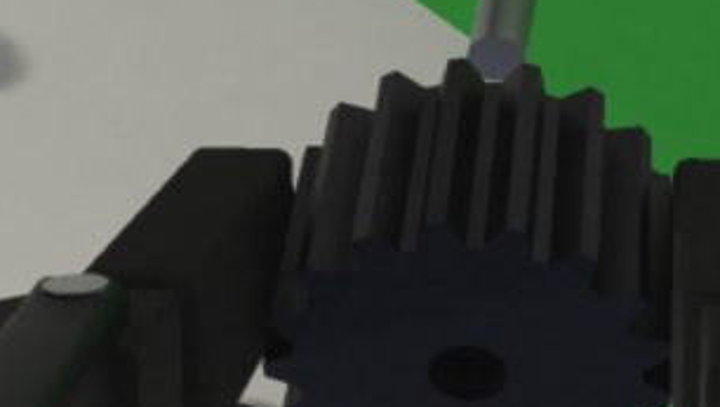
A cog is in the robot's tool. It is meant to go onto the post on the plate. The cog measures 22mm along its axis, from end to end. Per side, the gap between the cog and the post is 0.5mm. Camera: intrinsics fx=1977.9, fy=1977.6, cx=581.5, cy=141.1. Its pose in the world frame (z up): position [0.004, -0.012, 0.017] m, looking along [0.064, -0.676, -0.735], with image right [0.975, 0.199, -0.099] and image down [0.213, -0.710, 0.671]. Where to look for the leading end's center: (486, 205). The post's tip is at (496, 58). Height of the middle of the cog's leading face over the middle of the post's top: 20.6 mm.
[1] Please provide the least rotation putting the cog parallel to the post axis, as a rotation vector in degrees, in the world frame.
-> [2, -3, 0]
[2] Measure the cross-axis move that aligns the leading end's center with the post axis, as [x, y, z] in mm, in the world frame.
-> [-1.9, 0.5, 0.0]
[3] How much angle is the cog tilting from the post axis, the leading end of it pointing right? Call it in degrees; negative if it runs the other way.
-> -3.1
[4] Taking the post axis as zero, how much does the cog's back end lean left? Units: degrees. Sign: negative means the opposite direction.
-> -3.1
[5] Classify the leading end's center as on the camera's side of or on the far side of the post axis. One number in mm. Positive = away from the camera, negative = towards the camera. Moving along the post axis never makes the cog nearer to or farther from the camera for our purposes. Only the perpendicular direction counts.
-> 0.5
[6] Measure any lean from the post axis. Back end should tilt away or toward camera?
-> away
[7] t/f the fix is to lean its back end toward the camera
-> false
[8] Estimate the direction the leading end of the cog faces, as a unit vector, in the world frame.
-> [-0.05, -0.04, -1.00]
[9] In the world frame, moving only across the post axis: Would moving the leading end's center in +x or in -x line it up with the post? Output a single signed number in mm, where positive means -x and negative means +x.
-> 1.9
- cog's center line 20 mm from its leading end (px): (469, 360)
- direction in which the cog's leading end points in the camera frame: [0.04, -0.65, 0.76]
